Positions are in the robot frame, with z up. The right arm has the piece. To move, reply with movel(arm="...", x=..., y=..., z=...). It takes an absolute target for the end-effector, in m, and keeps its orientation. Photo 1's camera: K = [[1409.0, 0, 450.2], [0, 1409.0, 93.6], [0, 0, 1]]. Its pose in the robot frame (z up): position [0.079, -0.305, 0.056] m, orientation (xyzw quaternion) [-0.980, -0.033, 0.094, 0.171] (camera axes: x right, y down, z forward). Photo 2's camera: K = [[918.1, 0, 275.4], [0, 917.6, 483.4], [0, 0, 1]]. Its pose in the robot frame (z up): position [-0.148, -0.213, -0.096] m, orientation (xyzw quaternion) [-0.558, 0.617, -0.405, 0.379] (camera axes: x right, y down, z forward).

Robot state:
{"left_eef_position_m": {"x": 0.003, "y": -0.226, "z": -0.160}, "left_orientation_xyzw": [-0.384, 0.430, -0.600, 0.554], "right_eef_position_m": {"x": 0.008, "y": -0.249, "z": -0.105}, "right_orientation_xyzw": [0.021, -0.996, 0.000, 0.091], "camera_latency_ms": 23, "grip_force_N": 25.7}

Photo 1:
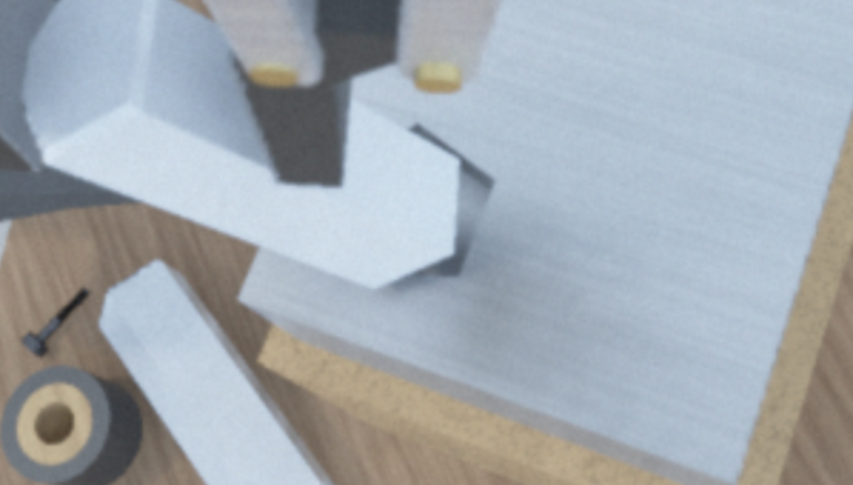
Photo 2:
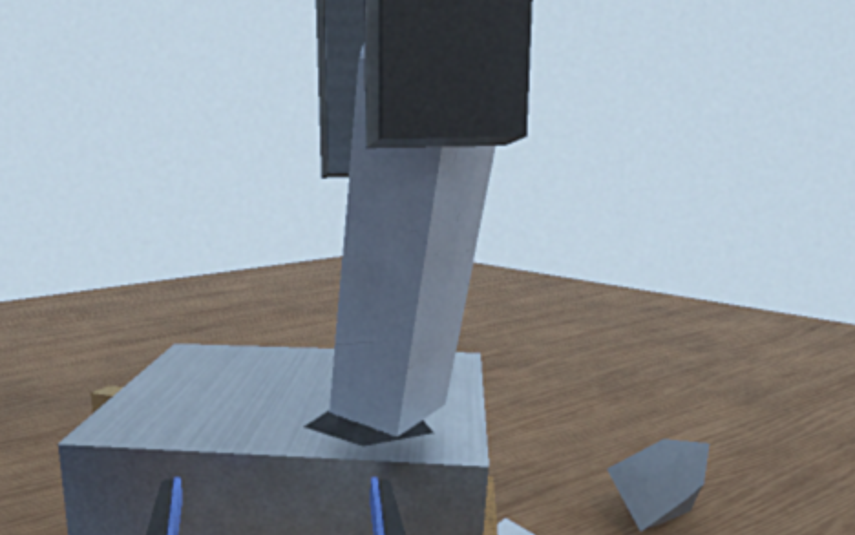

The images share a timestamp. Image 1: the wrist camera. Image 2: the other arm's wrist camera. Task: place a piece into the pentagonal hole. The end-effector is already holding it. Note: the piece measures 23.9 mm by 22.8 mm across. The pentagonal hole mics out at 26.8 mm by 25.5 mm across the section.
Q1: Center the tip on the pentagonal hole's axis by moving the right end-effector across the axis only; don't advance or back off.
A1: movel(arm="right", x=0.008, y=-0.246, z=-0.105)

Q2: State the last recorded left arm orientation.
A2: [-0.384, 0.430, -0.600, 0.554]
